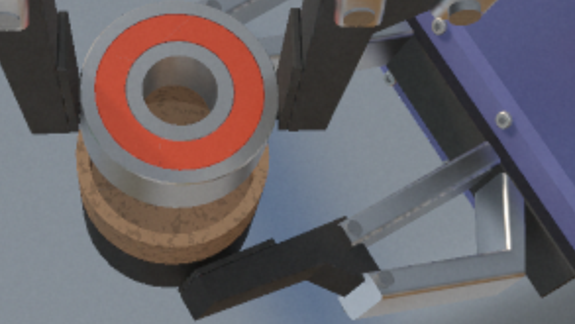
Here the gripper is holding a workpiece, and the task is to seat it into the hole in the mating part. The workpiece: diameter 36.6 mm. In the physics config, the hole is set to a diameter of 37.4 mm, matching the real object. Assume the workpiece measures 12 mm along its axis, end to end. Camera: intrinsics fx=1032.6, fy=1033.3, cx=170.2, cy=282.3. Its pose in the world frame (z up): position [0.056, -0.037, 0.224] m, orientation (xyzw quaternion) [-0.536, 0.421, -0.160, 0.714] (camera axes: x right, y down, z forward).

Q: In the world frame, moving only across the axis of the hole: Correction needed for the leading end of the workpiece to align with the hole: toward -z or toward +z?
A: +z
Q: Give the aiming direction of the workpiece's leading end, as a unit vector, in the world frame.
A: [0.64, 0.75, -0.14]
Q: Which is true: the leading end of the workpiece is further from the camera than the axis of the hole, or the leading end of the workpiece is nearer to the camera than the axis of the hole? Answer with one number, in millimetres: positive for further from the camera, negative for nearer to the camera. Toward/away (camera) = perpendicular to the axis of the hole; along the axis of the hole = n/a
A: -5.0
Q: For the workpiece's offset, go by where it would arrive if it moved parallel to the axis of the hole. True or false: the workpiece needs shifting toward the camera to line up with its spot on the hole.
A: False
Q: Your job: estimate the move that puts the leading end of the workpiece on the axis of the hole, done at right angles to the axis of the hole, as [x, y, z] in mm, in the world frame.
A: [2.5, -1.4, 4.1]
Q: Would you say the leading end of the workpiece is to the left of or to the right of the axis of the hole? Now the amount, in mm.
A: 0.2 mm left
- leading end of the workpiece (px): (174, 118)
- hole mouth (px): (172, 154)
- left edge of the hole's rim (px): (89, 146)
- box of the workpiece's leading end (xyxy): [80, 32, 268, 207]
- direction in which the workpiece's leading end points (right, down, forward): [-0.07, 0.26, 0.96]
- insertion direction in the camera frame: [-0.03, 0.26, 0.96]
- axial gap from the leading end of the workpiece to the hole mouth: 30.2 mm
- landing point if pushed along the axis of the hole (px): (170, 175)
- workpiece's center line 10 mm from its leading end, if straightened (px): (176, 95)
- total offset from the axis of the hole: 5.0 mm
